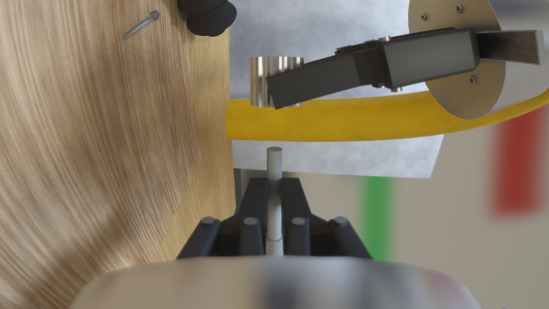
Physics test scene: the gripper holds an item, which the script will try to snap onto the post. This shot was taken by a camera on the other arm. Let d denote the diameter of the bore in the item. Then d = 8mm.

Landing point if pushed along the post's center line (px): (276,149)
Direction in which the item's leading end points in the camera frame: [0.00, 0.94, 0.34]
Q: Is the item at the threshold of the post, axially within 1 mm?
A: No
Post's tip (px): (274,148)
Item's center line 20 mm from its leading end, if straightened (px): (276,61)
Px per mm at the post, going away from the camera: 0.6
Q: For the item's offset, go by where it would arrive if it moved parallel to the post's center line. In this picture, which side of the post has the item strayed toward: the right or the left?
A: It has strayed toward the right.
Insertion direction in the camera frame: [0.00, 0.94, 0.34]
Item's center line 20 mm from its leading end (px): (276,61)
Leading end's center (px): (276,103)
